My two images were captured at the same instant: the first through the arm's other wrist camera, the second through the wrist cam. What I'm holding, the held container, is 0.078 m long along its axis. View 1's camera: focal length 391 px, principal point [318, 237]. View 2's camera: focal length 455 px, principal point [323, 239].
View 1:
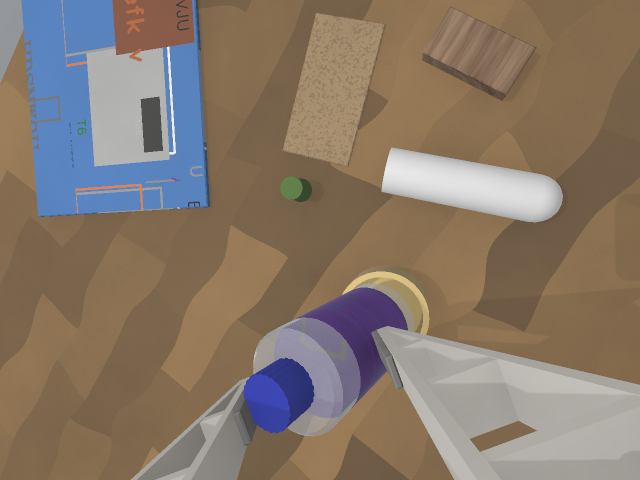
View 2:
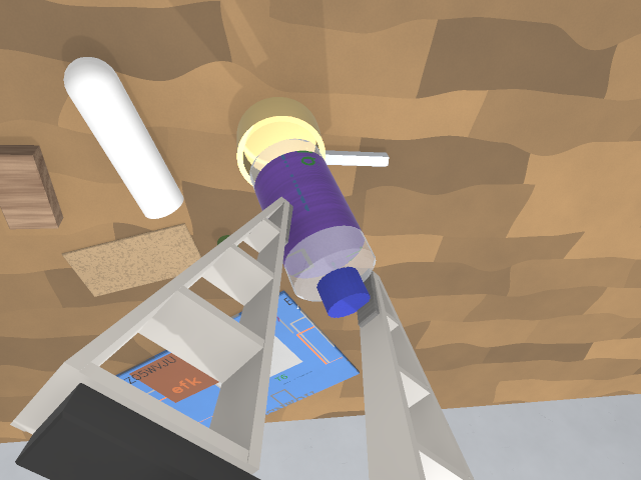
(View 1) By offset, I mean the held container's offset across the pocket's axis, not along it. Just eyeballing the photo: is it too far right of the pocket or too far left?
It's too far left.
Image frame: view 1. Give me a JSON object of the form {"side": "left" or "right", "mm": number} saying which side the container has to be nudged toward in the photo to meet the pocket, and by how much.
{"side": "right", "mm": 1.2}
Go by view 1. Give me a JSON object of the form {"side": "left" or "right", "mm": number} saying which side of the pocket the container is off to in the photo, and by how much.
{"side": "left", "mm": 1.2}
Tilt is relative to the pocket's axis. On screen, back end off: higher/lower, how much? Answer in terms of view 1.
Lower, 5°
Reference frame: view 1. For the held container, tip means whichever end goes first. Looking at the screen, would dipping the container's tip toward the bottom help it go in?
Yes
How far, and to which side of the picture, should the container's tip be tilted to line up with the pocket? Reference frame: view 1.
20° to the left
